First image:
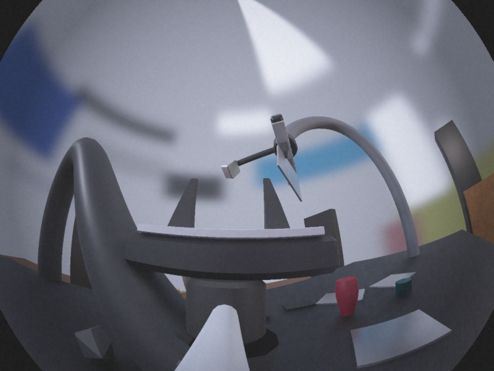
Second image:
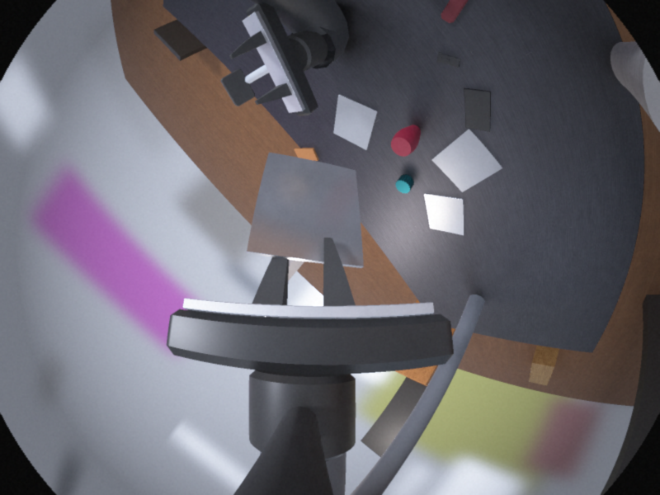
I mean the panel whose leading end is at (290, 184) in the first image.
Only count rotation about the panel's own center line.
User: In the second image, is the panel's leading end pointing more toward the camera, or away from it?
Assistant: away

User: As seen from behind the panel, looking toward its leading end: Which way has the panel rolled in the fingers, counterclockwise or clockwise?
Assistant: clockwise
